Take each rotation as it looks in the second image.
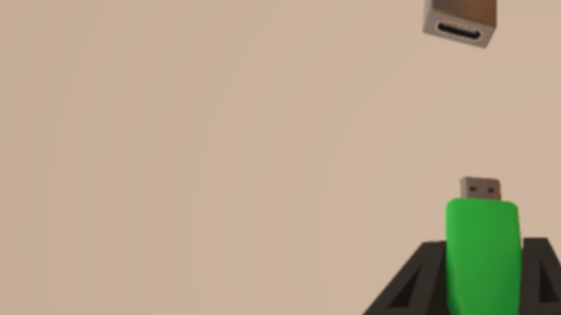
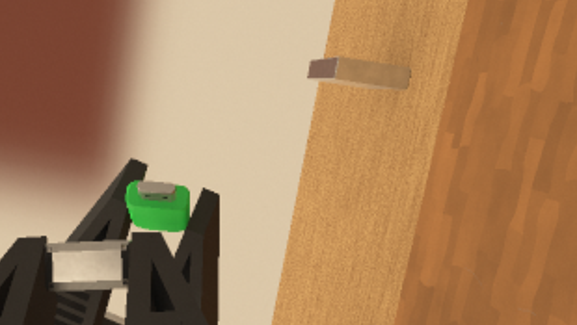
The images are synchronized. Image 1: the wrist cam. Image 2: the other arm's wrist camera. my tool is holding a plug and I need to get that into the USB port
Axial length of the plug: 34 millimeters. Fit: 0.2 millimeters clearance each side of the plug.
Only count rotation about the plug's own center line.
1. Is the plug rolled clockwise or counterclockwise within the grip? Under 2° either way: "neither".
counterclockwise
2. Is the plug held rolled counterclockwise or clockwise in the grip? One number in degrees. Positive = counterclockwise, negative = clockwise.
17
